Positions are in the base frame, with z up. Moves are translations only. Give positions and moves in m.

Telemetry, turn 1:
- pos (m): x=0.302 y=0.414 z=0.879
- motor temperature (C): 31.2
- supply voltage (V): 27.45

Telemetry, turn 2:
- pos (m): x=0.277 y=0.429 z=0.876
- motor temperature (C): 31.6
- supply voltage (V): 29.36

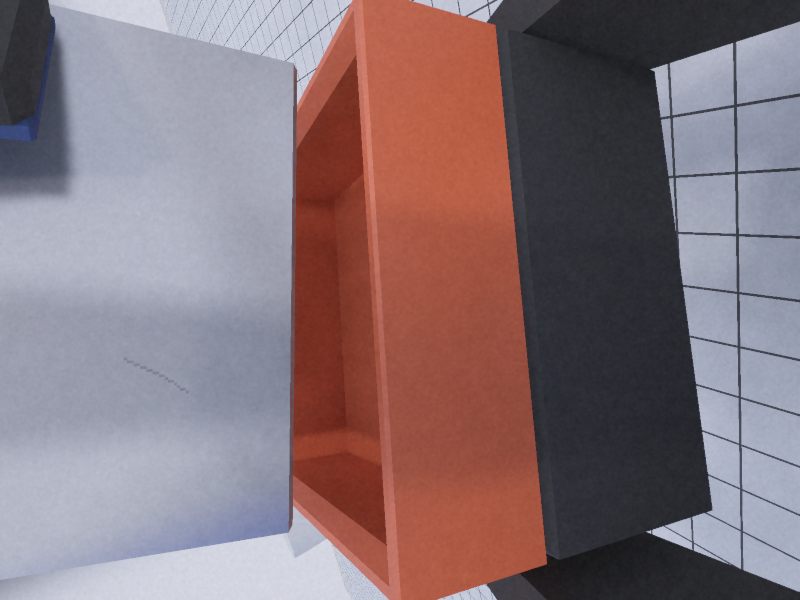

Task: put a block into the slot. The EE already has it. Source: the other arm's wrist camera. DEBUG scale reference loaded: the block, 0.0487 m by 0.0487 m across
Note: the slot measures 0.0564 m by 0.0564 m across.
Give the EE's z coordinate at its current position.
0.876 m
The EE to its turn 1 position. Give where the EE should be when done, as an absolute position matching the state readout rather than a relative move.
x=0.302 y=0.414 z=0.879
